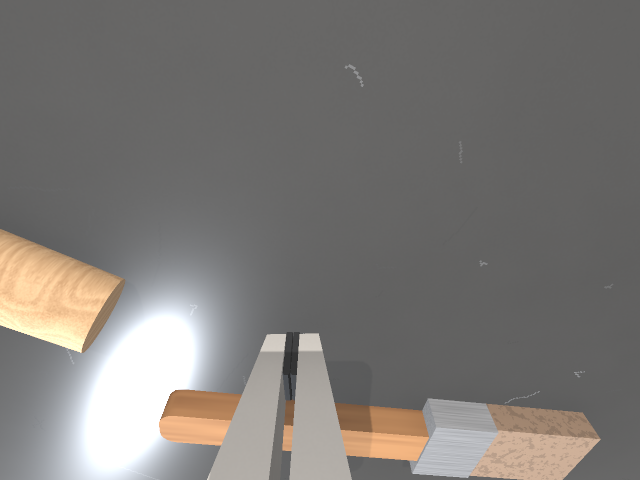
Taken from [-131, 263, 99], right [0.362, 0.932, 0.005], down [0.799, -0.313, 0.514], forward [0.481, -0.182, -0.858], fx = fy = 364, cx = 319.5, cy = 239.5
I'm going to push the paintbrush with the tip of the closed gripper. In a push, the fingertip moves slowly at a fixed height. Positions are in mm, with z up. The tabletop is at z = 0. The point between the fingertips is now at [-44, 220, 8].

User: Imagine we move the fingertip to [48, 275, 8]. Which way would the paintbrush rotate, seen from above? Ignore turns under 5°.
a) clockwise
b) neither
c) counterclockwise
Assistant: a

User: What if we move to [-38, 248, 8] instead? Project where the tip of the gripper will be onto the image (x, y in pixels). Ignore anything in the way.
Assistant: [376, 335]

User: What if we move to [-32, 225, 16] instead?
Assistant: [319, 379]

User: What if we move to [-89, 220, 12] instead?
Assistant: [229, 248]

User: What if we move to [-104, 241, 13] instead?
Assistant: [275, 174]
